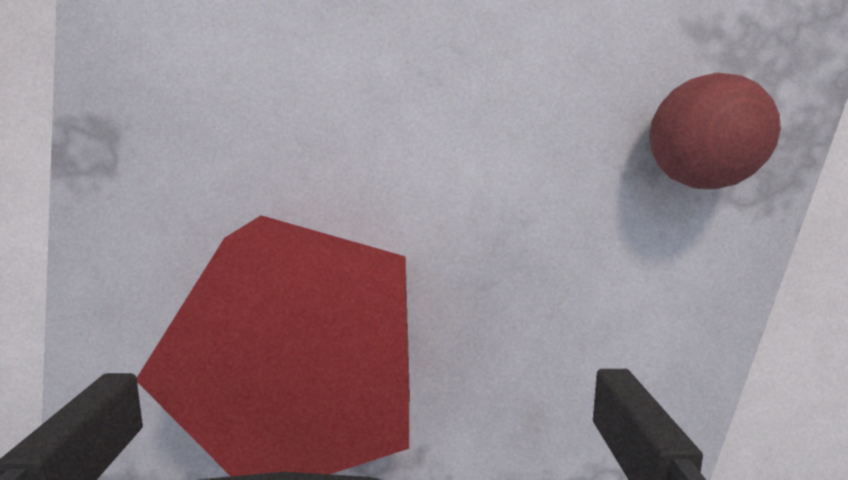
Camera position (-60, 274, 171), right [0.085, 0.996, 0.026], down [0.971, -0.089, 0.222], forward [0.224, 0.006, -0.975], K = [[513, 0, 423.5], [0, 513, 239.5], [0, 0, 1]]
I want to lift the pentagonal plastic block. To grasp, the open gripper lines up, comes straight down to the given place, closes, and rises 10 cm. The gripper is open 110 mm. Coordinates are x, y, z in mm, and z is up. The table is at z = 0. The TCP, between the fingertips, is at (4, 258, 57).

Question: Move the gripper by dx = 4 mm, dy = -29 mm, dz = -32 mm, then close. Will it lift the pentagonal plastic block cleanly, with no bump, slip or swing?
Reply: Yes

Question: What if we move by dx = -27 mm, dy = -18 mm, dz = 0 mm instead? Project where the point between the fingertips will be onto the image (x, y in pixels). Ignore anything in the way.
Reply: (278, 299)

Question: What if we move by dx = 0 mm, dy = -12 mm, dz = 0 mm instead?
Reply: (320, 402)

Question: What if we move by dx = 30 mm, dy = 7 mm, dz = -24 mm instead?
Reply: (410, 443)

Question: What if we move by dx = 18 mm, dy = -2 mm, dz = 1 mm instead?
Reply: (369, 466)

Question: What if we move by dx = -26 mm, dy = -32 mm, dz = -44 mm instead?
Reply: (269, 259)
